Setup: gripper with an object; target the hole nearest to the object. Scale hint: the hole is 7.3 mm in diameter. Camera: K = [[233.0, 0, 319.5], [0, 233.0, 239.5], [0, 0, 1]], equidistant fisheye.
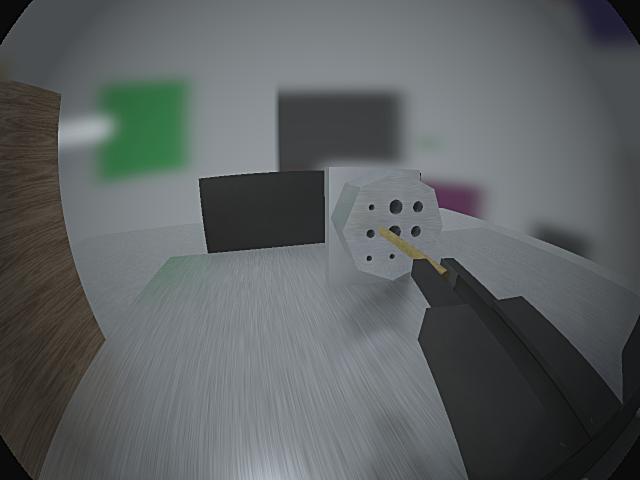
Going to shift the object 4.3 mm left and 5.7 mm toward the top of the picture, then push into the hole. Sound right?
Not yet. That move goes the wrong way. Swing the object's back end 3 degrees left, pivoting on its tip. Move the object 4.3 mm left and 5.7 mm toward the bottom of the picture. Then slide it straight in.
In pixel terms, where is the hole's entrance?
(370, 233)
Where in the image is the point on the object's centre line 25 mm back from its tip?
(397, 242)
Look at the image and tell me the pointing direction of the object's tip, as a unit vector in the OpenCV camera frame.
[-0.19, -0.33, 0.93]
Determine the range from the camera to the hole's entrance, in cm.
19.0 cm
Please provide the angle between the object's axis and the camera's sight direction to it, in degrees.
31 degrees
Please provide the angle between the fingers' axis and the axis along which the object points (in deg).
13 degrees
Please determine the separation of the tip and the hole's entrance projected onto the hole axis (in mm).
12.9 mm
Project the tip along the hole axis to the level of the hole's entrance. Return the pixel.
(376, 226)
